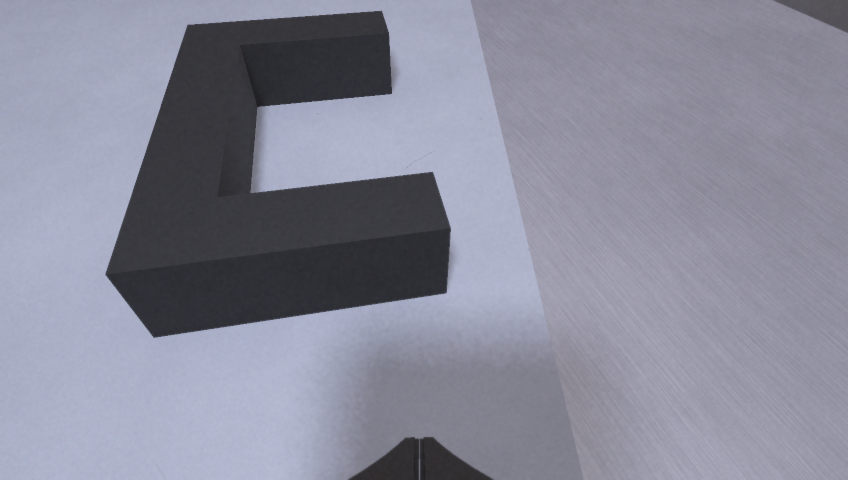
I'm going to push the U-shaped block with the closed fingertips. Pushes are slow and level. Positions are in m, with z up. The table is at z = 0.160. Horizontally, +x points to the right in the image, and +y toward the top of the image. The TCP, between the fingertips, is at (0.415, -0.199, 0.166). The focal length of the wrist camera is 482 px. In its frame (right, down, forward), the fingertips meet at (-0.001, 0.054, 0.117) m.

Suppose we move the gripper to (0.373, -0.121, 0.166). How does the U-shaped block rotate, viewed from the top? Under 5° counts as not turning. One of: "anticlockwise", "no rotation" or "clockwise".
no rotation
